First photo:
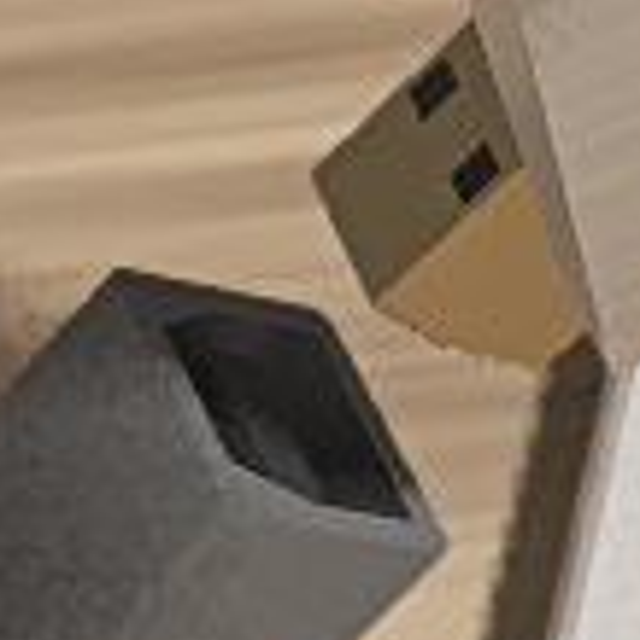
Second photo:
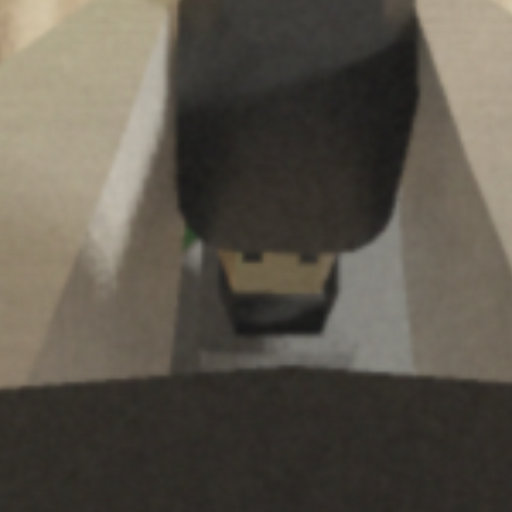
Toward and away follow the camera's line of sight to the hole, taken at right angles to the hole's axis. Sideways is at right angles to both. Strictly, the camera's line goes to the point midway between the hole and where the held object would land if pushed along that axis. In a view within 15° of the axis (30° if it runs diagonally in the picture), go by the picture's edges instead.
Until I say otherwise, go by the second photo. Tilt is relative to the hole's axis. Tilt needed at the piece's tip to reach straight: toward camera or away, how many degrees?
Away, 2°
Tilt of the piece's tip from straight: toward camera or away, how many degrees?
Toward, 2°
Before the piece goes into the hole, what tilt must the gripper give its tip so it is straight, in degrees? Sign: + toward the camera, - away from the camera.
-2°
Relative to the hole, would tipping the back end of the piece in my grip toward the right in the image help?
No
